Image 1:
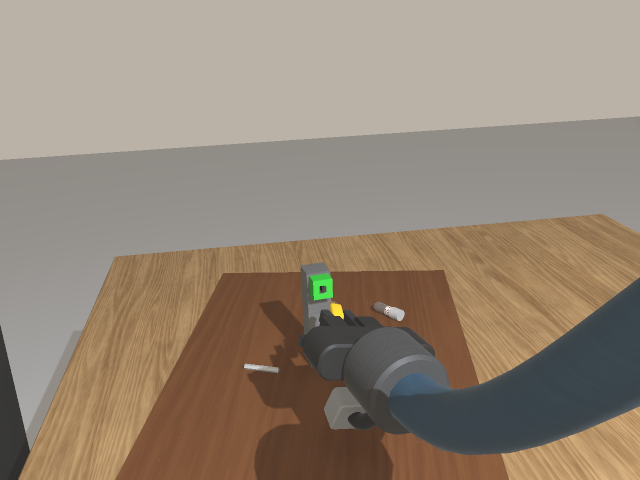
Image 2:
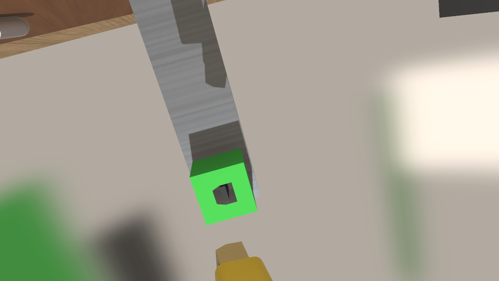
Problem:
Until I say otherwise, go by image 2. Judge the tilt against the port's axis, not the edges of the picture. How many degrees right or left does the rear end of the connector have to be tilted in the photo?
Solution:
10° left.

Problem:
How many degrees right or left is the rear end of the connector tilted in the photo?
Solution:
10° right.

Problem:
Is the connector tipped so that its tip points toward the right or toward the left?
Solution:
Its tip points toward the left.

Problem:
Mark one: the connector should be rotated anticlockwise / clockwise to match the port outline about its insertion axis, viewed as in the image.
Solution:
anticlockwise

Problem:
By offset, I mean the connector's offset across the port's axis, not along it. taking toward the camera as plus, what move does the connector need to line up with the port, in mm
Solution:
-1.1 mm

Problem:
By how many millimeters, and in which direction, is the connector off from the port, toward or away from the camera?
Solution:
1.1 mm toward the camera
